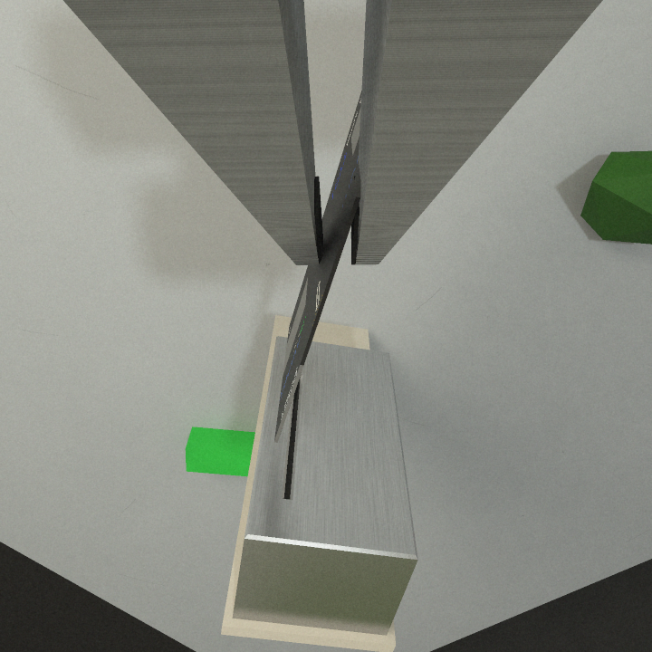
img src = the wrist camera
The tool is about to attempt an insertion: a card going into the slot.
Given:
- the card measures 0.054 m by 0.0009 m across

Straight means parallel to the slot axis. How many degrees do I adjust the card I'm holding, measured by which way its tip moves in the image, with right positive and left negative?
7°

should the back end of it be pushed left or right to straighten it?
left

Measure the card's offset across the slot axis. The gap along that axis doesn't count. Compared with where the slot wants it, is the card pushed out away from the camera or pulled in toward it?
Pulled in

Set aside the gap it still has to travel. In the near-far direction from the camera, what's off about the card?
It's too near the camera.

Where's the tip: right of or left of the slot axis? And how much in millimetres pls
Left, 5.6 mm

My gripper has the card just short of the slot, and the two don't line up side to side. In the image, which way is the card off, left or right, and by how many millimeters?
Left, 5.6 mm
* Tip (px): (284, 376)
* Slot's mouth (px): (293, 428)
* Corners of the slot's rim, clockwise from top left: (296, 376), (300, 376), (290, 495), (284, 494)
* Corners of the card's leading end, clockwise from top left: (288, 328), (291, 329), (277, 439), (274, 438)
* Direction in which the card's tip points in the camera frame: [-0.28, 0.81, 0.52]
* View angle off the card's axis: 53°
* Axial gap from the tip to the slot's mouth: 21.0 mm
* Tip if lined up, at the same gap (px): (303, 375)
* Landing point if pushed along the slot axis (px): (275, 430)
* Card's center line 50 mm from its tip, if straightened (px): (311, 216)
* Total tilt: 7°
